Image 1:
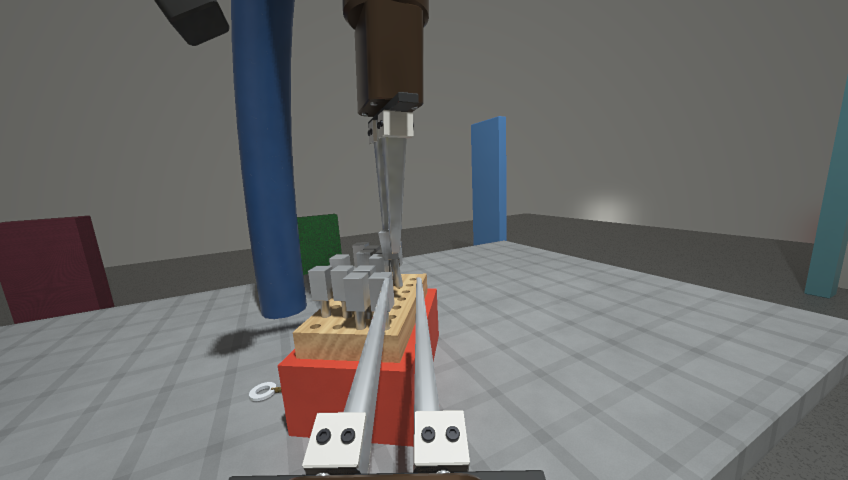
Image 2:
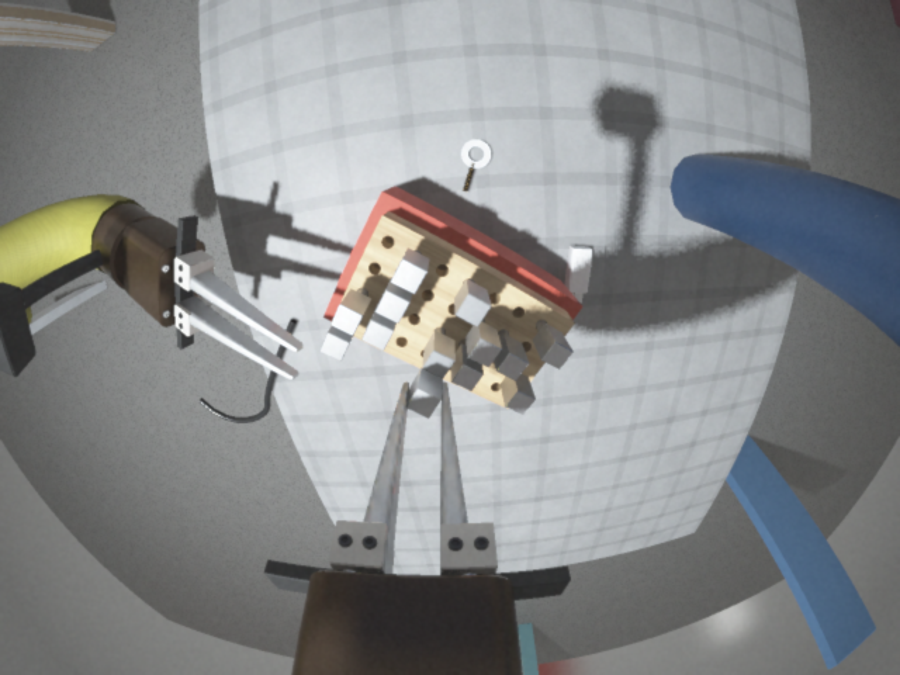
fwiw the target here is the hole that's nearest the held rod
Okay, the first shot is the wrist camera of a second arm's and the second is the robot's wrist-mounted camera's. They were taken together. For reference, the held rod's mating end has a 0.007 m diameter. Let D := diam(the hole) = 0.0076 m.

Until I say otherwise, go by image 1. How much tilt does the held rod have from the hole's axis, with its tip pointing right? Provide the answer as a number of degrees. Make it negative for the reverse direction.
6.9
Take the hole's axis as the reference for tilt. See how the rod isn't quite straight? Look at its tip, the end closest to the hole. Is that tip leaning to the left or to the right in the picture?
Right
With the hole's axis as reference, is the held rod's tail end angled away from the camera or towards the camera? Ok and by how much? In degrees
2.6° towards
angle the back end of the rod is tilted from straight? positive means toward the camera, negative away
+2.6°
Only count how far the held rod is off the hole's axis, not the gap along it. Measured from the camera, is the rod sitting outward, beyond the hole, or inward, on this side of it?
Outward
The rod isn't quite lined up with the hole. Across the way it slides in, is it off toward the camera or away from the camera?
away
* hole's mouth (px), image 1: (401, 299)
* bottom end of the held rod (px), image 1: (399, 288)
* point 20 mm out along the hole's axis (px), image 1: (400, 276)
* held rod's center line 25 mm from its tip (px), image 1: (394, 261)
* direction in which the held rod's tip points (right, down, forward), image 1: [0.17, 0.95, 0.25]
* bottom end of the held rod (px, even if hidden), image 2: (429, 360)
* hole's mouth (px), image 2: (426, 353)
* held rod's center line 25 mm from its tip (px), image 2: (426, 378)
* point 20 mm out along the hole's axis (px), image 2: (424, 370)
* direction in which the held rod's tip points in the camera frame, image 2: [0.01, -0.33, 0.94]
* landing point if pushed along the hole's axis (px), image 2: (430, 353)
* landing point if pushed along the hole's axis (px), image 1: (400, 298)
